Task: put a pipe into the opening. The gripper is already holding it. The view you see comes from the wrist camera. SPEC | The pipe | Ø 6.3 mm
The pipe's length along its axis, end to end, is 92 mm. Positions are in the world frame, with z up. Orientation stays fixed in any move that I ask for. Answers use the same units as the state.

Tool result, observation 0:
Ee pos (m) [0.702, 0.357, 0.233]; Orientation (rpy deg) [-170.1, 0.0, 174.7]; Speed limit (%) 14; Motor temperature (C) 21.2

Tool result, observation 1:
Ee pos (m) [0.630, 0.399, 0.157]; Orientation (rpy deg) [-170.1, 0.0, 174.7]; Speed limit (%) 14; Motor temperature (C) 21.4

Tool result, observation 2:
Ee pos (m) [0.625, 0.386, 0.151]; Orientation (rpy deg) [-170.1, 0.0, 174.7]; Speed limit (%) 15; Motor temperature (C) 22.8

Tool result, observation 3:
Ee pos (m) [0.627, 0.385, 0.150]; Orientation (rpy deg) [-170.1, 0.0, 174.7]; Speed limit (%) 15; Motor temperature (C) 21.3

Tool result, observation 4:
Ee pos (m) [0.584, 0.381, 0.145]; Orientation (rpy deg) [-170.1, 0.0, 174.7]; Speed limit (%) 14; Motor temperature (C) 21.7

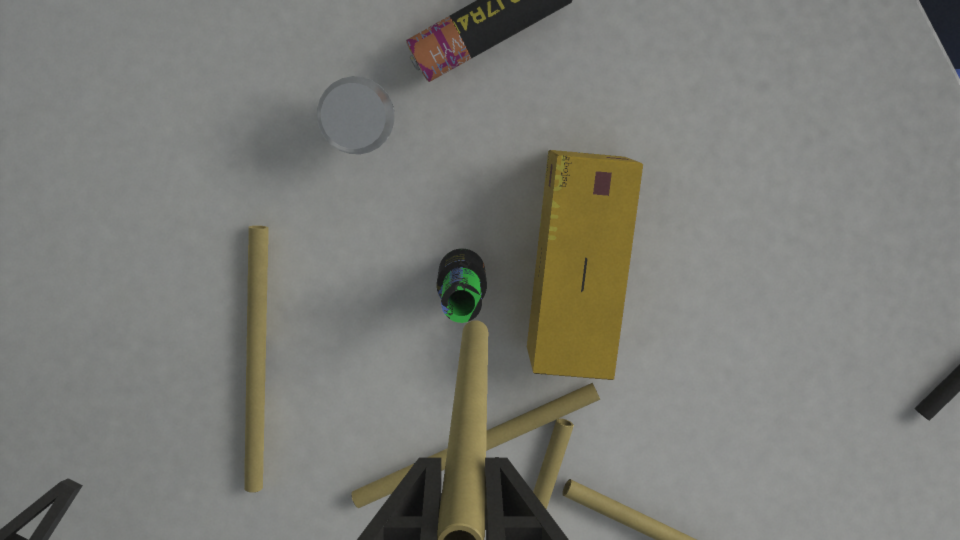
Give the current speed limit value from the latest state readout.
14%

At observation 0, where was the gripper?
[0.702, 0.357, 0.233]

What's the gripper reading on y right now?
0.381 m

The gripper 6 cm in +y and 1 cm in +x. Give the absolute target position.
[0.594, 0.441, 0.145]
